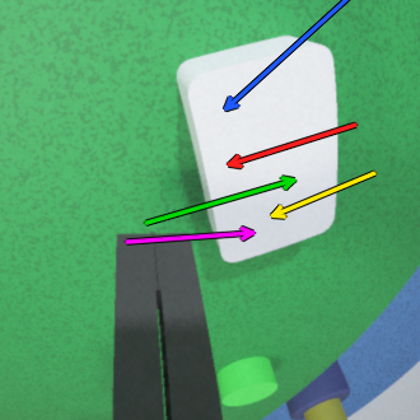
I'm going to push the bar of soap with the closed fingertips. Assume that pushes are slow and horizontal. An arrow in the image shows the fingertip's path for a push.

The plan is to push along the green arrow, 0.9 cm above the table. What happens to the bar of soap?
It slides, and turns counterclockwise by about 50° (seen from above).
